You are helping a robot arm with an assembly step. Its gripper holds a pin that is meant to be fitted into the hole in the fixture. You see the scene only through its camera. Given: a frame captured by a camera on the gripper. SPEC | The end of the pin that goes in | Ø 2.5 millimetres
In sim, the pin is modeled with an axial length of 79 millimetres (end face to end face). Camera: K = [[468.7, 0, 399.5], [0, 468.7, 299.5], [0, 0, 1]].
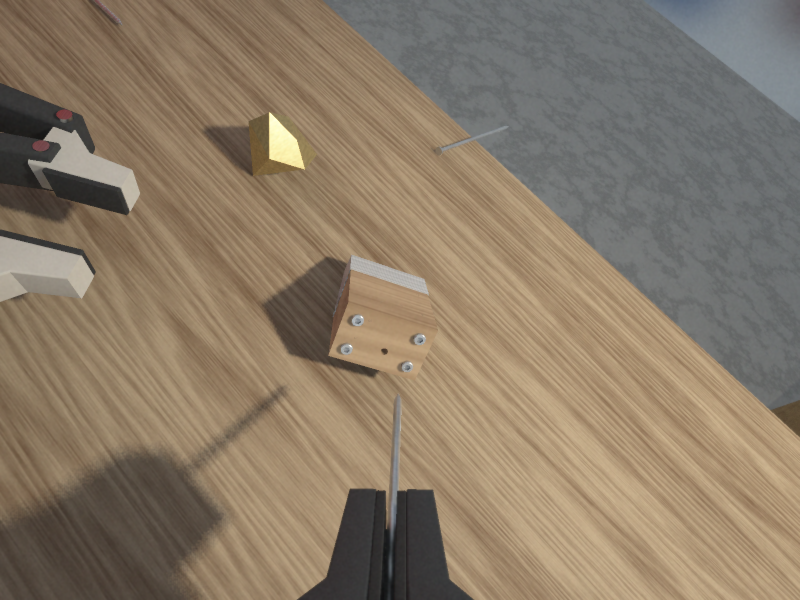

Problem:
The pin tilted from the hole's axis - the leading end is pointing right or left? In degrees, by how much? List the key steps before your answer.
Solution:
Leading end at (398,393)
50 mm back along its center line: (392,523)
If it were straight, that would be at (411,523)
The difference has a component of 19.1 px left
At about 4.31 px/mm, that's 19.1 / 4.31 = 4.4 mm
Its back end leans asin(4.4 / 50) = 5° that way, so its leading end points right
Final answer: 5° right
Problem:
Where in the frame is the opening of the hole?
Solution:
(384,351)
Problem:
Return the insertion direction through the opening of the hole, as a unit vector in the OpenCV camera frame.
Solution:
[-0.07, -0.42, 0.90]
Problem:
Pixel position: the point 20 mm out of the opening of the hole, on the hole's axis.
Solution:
(386,381)
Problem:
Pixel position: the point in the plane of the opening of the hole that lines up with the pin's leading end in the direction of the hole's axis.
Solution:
(393,348)
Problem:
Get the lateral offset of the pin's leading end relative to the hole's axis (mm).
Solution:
3.8
